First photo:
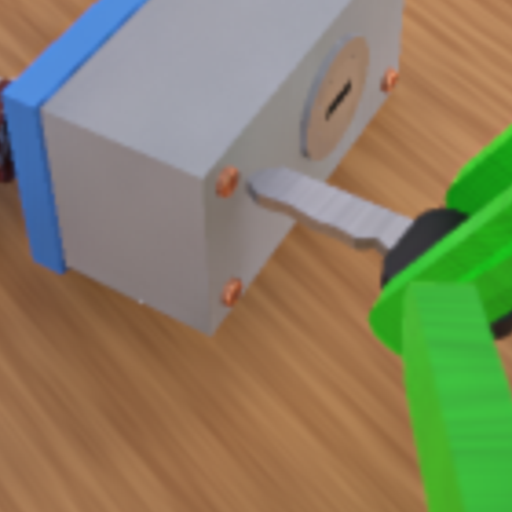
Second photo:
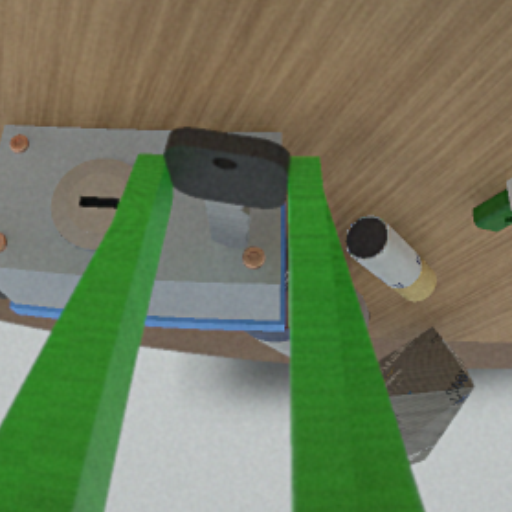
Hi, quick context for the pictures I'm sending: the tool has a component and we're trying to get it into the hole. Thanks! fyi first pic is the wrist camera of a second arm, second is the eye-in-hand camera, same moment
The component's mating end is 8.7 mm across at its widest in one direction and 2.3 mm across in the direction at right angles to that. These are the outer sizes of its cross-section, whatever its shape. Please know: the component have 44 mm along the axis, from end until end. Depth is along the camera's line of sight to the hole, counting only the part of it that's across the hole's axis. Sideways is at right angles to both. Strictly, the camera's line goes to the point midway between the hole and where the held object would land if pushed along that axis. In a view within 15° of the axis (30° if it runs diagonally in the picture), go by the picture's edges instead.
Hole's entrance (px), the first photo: (338, 98)
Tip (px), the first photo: (251, 180)
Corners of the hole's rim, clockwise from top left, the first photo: (351, 76), (351, 88), (325, 121), (326, 109)
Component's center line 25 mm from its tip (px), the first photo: (402, 245)
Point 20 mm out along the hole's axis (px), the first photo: (449, 141)
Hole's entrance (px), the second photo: (99, 202)
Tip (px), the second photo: (234, 243)
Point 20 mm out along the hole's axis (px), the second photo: (75, 157)
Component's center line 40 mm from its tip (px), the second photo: (226, 155)
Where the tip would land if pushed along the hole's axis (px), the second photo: (234, 244)
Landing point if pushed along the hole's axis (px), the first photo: (246, 178)
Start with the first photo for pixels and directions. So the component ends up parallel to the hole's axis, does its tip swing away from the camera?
No
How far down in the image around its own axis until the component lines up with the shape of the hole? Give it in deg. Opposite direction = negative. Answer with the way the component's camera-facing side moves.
8
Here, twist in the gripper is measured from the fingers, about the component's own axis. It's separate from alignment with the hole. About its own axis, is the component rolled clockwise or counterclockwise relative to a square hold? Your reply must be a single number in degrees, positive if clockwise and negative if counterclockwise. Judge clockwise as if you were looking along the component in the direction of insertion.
8
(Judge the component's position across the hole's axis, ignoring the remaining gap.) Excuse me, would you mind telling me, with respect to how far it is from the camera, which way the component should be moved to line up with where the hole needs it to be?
Farther from the camera
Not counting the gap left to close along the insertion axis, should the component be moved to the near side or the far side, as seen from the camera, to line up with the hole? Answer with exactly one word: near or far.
far
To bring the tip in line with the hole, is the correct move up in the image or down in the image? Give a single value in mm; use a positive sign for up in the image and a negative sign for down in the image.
17
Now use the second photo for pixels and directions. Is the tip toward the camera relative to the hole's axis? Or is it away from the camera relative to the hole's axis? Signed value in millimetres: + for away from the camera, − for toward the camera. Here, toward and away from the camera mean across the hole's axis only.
-20
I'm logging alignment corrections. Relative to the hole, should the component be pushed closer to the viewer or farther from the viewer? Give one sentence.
It should be pushed farther from the viewer.
